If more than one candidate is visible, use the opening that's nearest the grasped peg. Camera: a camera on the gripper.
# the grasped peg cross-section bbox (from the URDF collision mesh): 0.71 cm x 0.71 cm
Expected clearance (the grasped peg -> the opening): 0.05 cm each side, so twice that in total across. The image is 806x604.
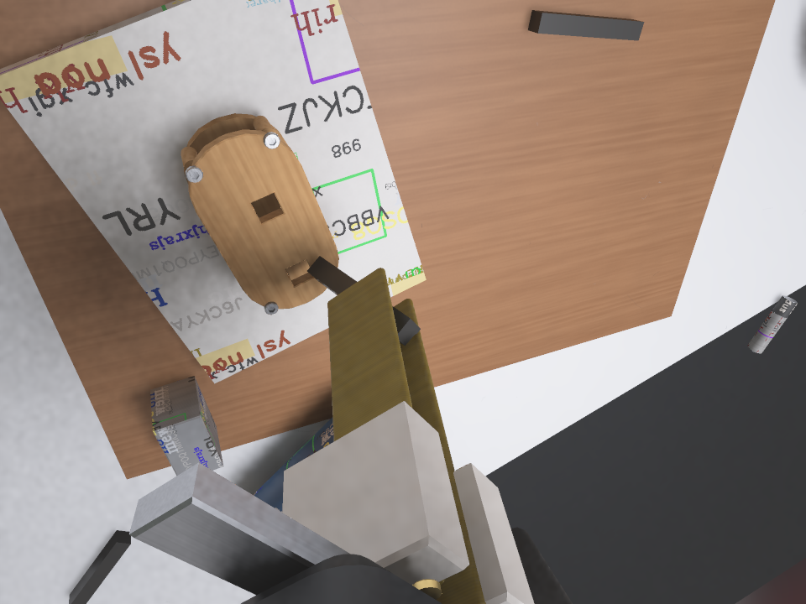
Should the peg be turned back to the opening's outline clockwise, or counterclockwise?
clockwise
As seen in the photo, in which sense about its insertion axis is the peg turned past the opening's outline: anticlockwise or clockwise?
anticlockwise
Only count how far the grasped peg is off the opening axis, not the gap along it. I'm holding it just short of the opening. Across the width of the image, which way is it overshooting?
To the right.
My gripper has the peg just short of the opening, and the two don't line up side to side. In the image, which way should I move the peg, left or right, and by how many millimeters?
Left, 7 mm
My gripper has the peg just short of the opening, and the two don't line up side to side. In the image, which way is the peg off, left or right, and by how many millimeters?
Right, 7 mm
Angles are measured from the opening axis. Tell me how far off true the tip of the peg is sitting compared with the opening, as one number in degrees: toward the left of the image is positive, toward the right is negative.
16.7°
